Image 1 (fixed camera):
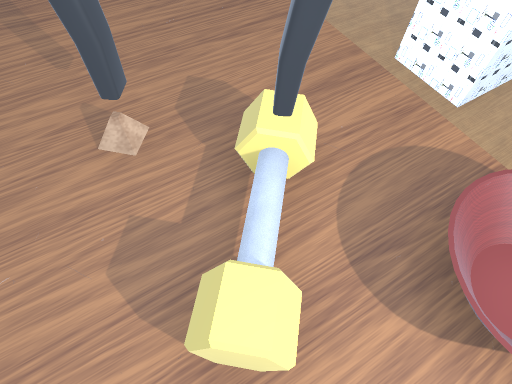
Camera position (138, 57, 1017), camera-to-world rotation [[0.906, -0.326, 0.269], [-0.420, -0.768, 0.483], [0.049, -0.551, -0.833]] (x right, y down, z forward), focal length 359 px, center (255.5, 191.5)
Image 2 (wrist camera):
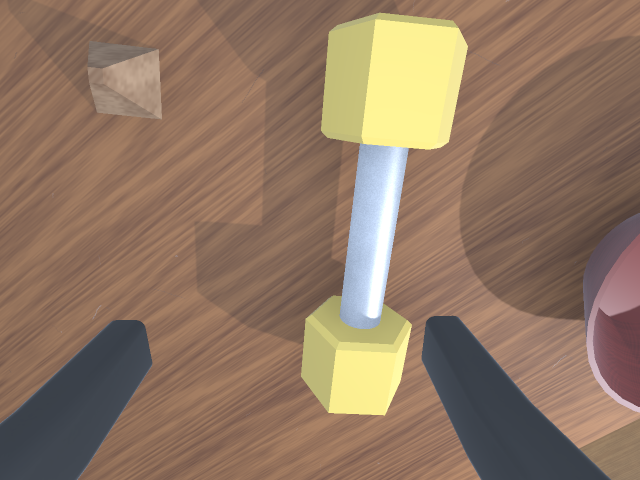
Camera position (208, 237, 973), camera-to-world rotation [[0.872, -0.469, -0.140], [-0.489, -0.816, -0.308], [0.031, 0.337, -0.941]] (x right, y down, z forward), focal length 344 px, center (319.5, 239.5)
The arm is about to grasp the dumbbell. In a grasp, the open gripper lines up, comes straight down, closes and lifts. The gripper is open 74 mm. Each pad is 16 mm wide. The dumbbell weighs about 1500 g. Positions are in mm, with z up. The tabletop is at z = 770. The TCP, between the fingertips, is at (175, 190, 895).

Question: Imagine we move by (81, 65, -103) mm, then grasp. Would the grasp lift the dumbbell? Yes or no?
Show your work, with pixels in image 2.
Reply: Open fingertips: (298, 25) and (458, 27)
Their height above the table: 22 mm
Way in: a finger hits the dumbbell at (463, 40).
Answer: No
